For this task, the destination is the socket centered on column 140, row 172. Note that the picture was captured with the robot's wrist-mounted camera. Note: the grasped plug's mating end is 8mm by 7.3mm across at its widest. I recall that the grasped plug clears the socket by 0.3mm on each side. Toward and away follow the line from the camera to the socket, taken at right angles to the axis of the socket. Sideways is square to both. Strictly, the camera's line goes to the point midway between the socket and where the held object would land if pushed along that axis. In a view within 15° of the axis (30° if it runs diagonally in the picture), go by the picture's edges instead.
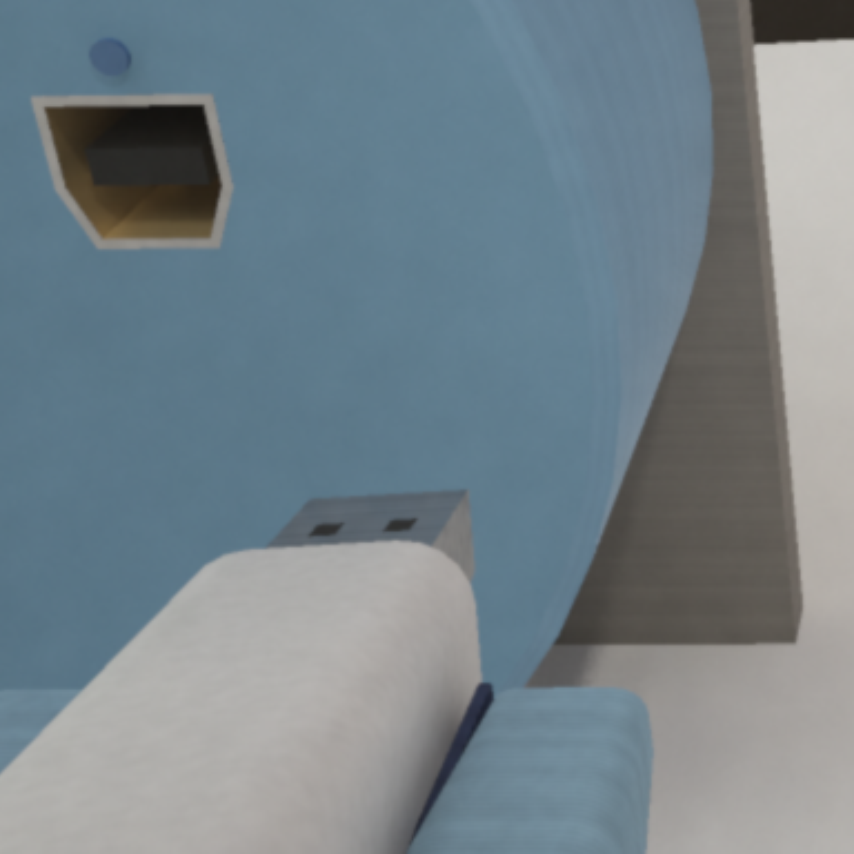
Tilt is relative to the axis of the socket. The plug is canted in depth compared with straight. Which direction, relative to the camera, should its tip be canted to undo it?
Toward the camera
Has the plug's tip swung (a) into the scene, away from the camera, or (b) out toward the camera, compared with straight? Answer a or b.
a
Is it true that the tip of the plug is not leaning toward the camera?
Yes
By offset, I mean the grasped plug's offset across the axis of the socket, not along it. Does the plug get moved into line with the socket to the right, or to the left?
left
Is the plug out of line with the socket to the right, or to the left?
right
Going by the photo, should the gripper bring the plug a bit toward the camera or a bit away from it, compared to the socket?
A bit toward the camera, 3.4 mm.
